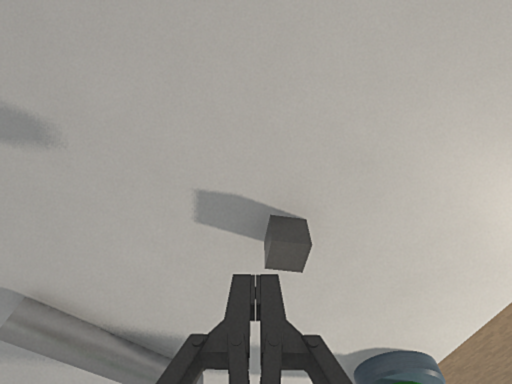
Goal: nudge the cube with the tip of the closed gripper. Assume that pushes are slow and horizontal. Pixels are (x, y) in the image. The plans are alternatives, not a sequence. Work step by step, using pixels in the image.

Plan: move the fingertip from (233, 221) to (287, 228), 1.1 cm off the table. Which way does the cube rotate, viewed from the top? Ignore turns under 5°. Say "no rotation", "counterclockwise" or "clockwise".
Center of mass: (286, 243)
Looking along the push, its line passes 1.2 cm left of the center of mass.
Pushing on the left turns it clockwise.
Answer: clockwise

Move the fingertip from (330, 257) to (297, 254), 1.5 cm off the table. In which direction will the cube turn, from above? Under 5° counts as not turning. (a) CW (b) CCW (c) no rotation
Center of mass: (286, 243)
Looking along the push, its line passes 0.7 cm left of the center of mass.
Pushing on the left turns it clockwise.
Answer: a
